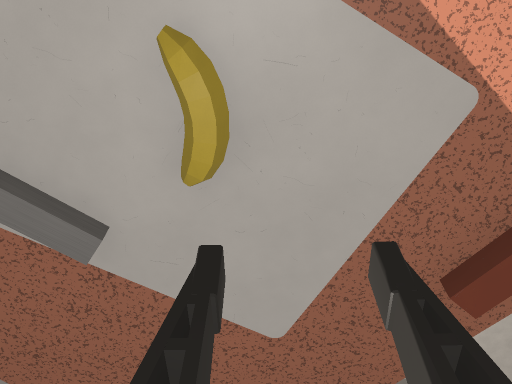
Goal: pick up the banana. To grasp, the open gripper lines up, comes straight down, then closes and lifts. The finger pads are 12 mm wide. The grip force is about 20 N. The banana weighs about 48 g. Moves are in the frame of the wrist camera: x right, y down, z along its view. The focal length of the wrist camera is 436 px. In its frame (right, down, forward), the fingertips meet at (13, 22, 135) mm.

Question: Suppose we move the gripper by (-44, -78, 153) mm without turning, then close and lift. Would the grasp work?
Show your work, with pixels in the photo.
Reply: Open fingertips: (174, 107) and (242, 105)
Their height above the table: 10 mm
Way in: clear.
The fingers overlap it by 16 mm from their tips.
Width at the pads: 30 mm
Once gripped, the pads press on it head-on.
Weight: about 48 g
Center of mass: (199, 114), 5 mm horizontally from the middle of where it's gripped
The pads can hold that.
Answer: Yes
